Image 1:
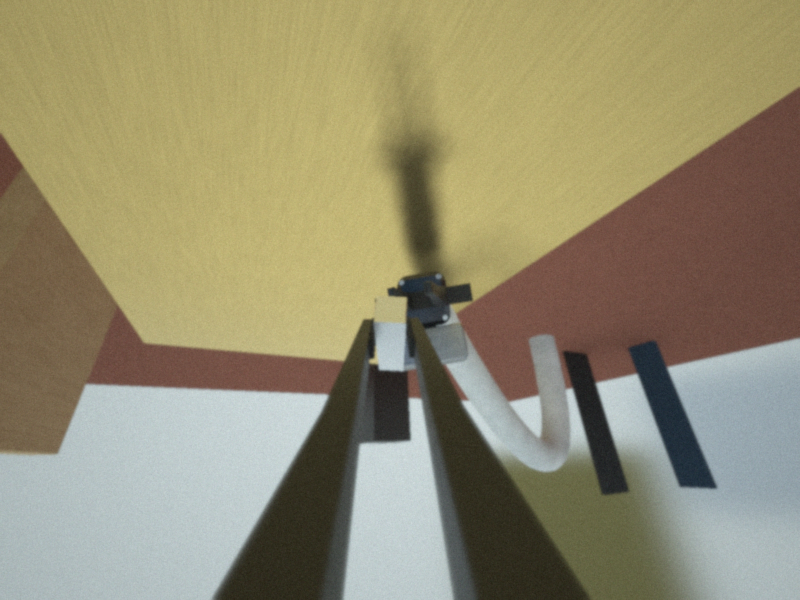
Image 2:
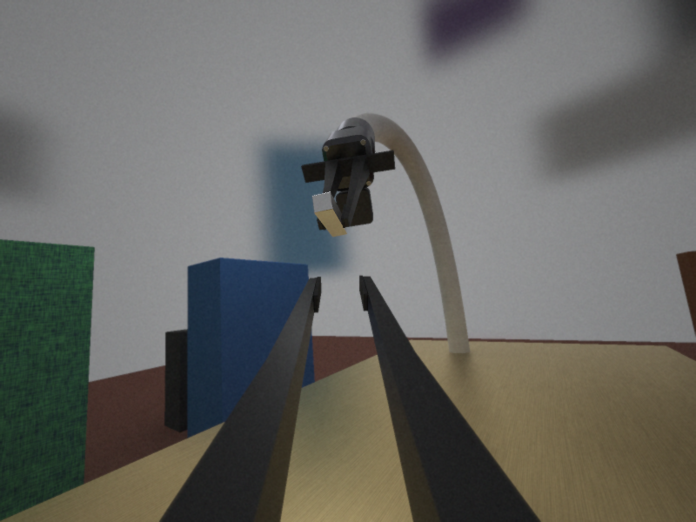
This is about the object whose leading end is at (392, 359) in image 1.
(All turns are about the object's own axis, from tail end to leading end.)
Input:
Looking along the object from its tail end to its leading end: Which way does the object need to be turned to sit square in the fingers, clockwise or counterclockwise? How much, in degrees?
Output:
Counterclockwise, 5°

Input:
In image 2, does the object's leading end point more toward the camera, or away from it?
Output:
Toward
